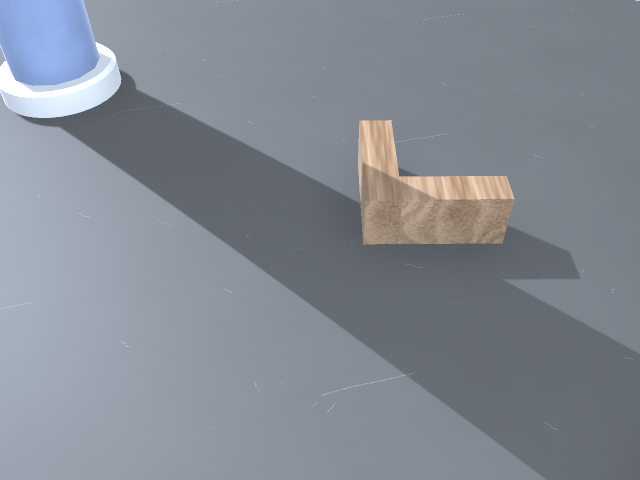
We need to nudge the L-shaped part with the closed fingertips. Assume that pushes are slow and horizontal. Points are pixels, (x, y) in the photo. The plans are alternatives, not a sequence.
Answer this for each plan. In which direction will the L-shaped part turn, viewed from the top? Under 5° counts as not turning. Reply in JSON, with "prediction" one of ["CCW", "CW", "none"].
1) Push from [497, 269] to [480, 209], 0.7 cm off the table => {"prediction": "CCW"}
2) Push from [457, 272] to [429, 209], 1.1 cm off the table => {"prediction": "CCW"}
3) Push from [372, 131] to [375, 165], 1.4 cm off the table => {"prediction": "CCW"}
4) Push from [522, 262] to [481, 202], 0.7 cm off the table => {"prediction": "CCW"}
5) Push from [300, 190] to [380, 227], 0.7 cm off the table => {"prediction": "CCW"}
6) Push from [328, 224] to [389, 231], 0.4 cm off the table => {"prediction": "CCW"}
